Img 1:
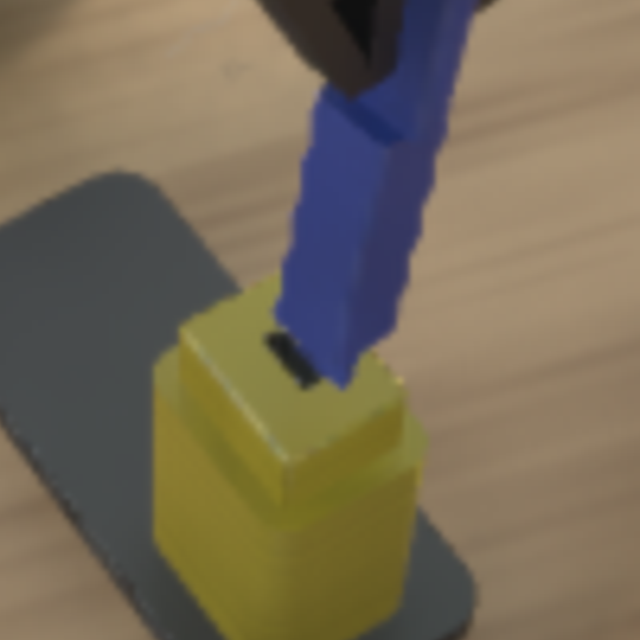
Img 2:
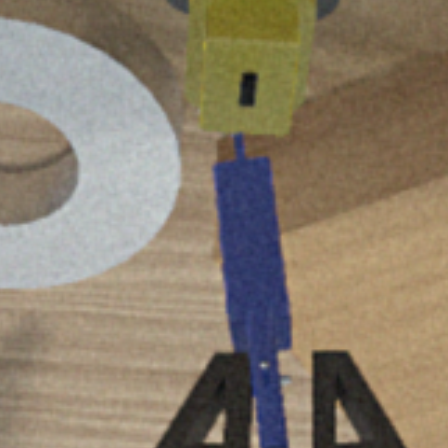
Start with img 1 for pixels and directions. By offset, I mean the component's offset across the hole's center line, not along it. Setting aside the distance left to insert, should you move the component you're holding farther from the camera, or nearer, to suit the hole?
Farther

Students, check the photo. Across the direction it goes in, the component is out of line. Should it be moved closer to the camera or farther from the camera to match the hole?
Farther

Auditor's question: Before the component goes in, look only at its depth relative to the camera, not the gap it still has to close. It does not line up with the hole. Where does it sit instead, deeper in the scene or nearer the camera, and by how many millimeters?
Nearer the camera, 4 mm

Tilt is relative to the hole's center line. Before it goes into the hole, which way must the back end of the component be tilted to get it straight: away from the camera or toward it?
The back end must be tilted 3° toward the camera.

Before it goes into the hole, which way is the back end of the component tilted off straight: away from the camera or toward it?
The back end is tilted 3° away from the camera.

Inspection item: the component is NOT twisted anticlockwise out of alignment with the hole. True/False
False

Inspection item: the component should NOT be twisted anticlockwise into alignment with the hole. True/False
True

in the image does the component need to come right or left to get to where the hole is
left

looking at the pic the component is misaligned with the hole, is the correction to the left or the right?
to the left

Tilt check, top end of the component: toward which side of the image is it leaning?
Right
